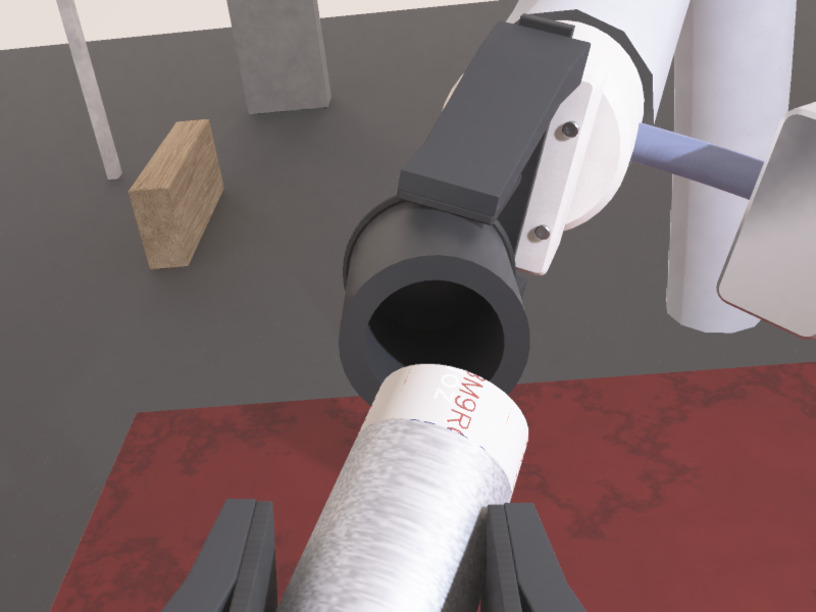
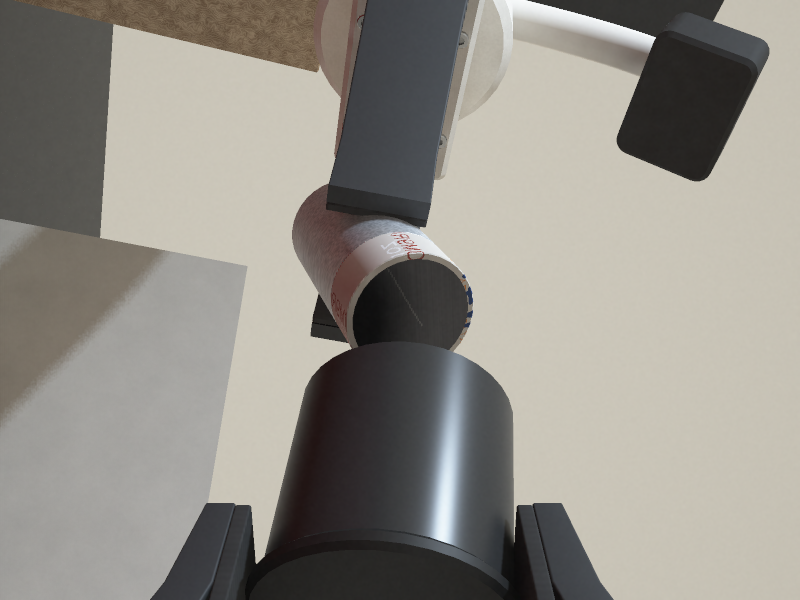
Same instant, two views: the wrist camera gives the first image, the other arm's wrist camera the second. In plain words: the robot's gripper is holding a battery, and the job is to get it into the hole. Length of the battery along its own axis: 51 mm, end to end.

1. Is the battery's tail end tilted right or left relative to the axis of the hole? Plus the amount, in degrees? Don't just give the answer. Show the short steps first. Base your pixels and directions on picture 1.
Leading end at [452, 416]
30 mm back along its center line: [392, 575]
If it were straight, that would be at [464, 532]
The difference has a component of 77.0 px left
At about 7.17 px/mm, that's 77.0 / 7.17 = 10.7 mm
Its tail end leans asin(10.7 / 30) = 21° that way, so its leading end points right
Answer: Left, 21°
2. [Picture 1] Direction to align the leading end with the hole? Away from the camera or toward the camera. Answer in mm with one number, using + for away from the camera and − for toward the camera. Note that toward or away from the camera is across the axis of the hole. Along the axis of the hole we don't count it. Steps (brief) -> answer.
Picture 1: leading end at [452, 416], hole at [434, 344]
Picture 2: leading end at [411, 316], hole at [406, 418]
Let g be the gap along the axis, d the offset away from picture 1's camera, and s the offset to the right in picture 1
s ≈ 2.1 mm
In picture 1 it looks 12.2 mm out along the axis: 0.45 g + 0.89 d - 0.01 s = 12.2
In picture 2 it looks 19.4 mm out along the axis: 0.75 g + 0.13 d + 0.65 s = 19.4
Solving: g = 23.7 mm, d = 1.7 mm
Answer: -1.7
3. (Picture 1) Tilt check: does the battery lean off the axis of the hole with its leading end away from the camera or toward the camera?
Toward
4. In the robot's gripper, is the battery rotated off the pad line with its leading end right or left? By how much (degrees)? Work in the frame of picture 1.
Right, 19°
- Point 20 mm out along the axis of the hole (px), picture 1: [438, 397]
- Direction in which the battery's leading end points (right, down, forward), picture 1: [0.32, -0.67, 0.67]
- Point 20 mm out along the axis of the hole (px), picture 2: [416, 339]
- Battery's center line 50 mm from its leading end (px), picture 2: [344, 231]
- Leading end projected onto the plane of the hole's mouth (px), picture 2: [399, 408]
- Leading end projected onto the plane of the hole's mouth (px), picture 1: [446, 352]
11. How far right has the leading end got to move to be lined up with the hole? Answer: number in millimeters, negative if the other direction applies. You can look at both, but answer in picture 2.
1.4
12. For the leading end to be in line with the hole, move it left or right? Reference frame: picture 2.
Right
